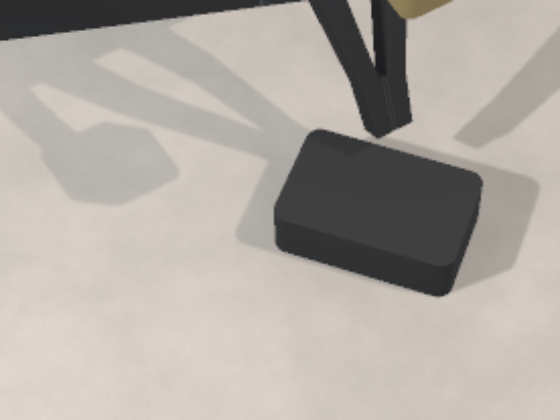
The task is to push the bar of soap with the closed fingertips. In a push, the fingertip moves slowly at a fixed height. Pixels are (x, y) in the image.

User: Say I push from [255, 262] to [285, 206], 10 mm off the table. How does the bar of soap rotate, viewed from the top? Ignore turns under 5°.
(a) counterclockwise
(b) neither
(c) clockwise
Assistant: c
